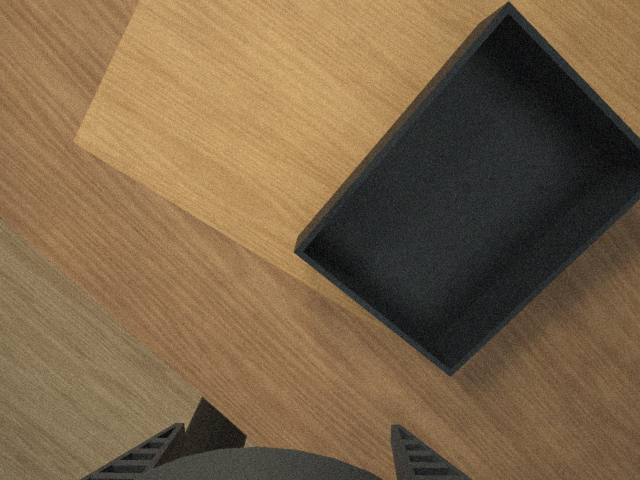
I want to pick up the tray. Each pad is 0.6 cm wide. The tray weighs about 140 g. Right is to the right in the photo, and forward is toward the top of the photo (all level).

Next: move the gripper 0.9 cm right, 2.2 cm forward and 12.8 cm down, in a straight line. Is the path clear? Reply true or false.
true
